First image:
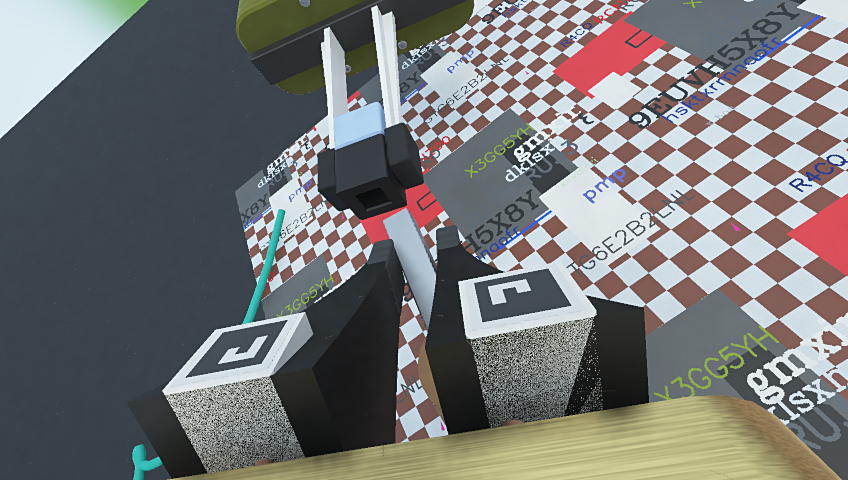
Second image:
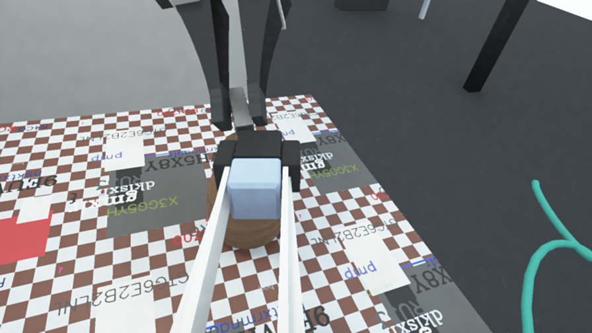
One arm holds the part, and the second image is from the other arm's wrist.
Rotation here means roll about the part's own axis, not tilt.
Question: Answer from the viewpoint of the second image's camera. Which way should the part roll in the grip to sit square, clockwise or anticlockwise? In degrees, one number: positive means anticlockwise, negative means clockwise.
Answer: 9
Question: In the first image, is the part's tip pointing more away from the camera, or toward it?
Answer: Away
